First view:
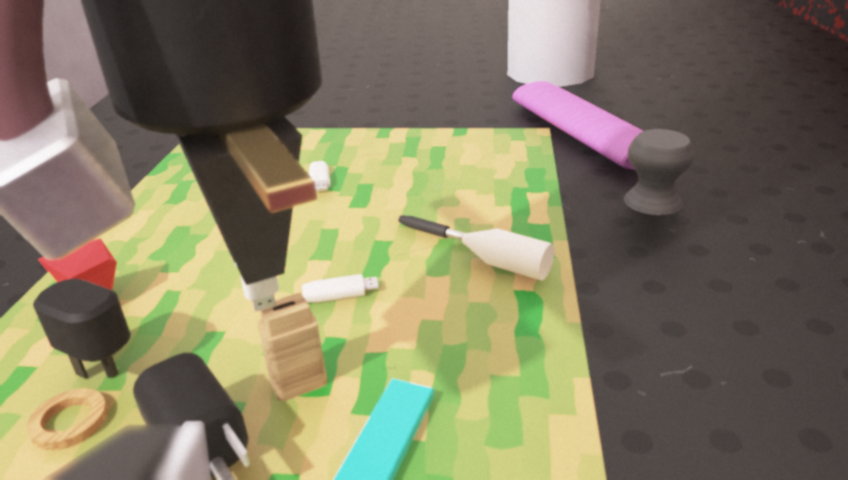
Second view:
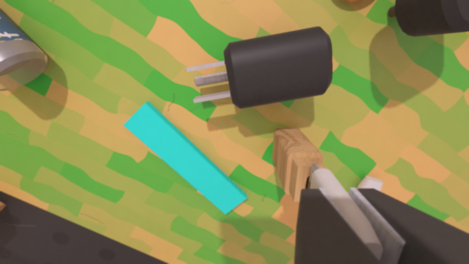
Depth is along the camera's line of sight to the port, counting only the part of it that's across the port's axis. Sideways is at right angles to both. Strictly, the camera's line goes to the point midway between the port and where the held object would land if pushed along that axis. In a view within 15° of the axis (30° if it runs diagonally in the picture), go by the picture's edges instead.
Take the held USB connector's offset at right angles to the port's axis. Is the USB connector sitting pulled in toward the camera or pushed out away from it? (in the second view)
Pulled in toward the camera, 6.0 mm.

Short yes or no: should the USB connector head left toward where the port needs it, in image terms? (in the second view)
Yes

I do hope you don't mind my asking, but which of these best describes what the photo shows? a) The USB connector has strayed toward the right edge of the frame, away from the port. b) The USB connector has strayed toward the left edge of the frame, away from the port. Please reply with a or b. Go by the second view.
a

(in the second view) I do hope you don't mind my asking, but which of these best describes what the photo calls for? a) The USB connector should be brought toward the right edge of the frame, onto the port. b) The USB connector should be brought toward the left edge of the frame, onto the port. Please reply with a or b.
b
